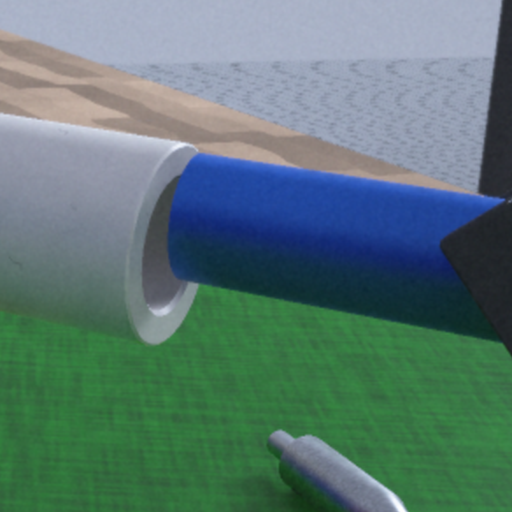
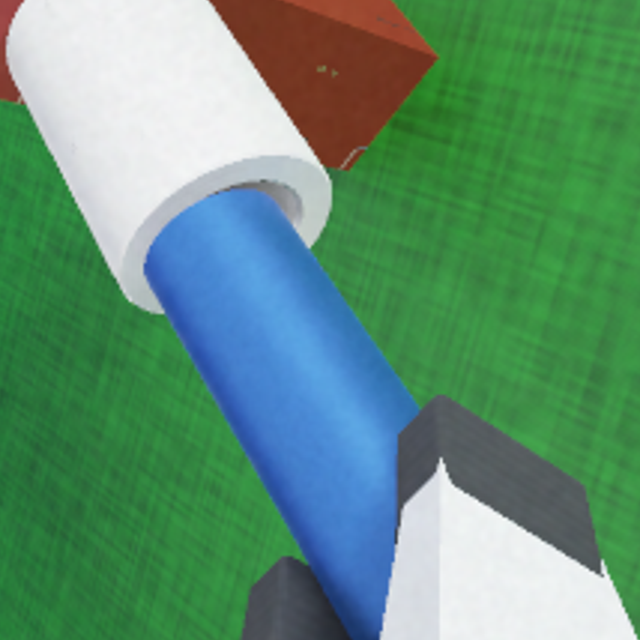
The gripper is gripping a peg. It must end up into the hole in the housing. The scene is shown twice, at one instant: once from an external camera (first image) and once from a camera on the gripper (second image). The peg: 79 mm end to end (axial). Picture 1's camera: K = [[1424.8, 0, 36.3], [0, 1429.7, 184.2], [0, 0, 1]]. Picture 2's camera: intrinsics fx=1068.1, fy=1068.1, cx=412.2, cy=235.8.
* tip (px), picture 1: x=192, y=216
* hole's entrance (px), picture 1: x=172, y=245
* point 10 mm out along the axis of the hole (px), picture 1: x=233, y=257
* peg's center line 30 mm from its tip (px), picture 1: x=389, y=251
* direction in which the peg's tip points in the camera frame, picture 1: [-0.89, -0.15, 0.44]
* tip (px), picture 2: x=214, y=245
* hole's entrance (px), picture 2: x=230, y=239
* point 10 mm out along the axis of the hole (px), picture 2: x=263, y=294
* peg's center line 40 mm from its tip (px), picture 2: x=372, y=493
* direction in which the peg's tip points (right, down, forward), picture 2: [-0.53, -0.69, 0.50]
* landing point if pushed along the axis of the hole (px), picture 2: x=206, y=231
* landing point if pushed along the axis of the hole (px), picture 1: x=177, y=214

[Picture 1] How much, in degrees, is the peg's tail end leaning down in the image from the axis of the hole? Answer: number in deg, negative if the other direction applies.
-0.6

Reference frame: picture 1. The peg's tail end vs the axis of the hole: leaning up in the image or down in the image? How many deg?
up, 0.6 deg

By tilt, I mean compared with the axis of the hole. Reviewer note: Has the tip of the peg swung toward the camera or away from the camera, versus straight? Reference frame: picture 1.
The tip has swung 1.9° toward the camera.

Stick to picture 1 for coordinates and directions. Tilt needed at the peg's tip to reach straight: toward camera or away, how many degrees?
Away, 1.9°

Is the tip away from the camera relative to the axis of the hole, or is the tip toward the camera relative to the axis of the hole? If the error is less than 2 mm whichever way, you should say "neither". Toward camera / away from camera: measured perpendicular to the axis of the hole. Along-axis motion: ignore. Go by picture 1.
neither

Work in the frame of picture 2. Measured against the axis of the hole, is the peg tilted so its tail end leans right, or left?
right

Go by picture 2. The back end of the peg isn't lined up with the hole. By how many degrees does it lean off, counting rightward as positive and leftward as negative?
+1.6°
